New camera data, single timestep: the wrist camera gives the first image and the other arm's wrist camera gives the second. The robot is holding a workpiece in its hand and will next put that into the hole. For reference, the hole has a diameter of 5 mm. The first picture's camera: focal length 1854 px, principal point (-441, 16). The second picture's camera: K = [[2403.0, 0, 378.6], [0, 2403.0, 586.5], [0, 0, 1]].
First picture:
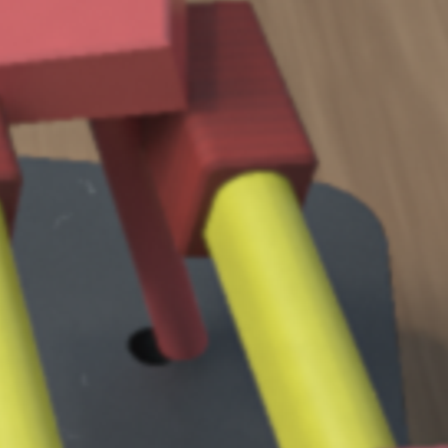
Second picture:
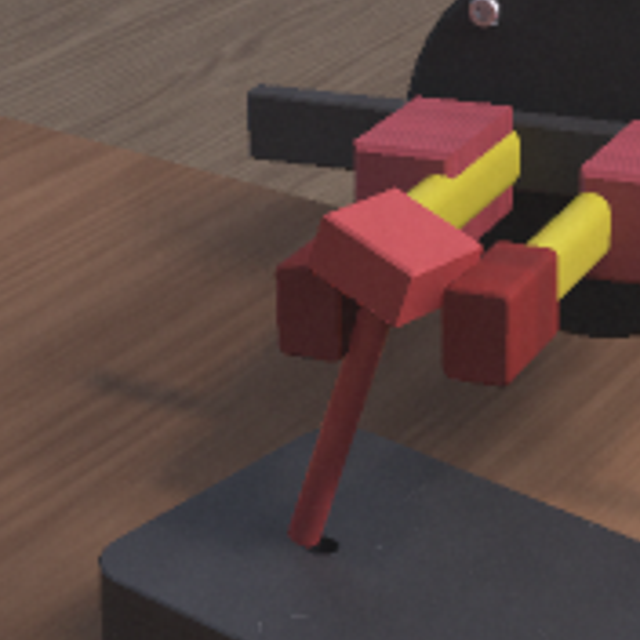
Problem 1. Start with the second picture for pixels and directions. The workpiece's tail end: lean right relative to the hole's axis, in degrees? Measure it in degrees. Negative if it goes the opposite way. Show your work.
Tip at (303, 535)
50 mm back along its center line: (400, 241)
If it were straight, that would be at (308, 209)
The difference has a component of 92.2 px right
At about 7.65 px/mm, that's 92.2 / 7.65 = 12.1 mm
Its tail end leans asin(12.1 / 50) = 14° that way, so its tip points left
Final answer: 14
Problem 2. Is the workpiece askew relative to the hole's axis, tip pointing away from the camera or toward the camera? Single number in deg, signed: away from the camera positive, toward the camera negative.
7
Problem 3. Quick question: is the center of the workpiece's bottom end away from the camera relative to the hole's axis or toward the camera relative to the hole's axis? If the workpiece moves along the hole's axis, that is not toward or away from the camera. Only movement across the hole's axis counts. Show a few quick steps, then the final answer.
The second picture: tip at (303, 535), hole at (321, 545)
The first picture: tip at (183, 340), hole at (152, 346)
Let g be the gap along the axis, d the offset away from the second picture's camera, and s the offset to the right in the second picture
s ≈ -2.6 mm
In the second picture it looks 1.4 mm out along the axis: 0.86 g + 0.52 d = 1.4
In the first picture it looks 1.1 mm out along the axis: 0.62 g - 0.56 d - 0.55 s = 1.1
Solving: g = 0.8 mm, d = 1.4 mm
Final answer: Away
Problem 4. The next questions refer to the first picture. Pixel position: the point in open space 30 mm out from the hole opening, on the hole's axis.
(181, 143)
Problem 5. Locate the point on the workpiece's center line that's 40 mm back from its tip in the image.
(102, 80)
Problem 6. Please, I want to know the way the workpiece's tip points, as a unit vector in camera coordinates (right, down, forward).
[0.38, 0.69, 0.62]
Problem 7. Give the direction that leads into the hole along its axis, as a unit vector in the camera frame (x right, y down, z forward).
[0.13, 0.74, 0.66]
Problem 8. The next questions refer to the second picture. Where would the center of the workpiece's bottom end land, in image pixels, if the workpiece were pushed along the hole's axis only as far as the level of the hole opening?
(303, 540)
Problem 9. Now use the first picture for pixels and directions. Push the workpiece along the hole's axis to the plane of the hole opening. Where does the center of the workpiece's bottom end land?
(182, 345)
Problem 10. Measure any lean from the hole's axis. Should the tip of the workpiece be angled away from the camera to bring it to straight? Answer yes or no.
no
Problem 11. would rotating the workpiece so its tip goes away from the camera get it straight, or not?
no
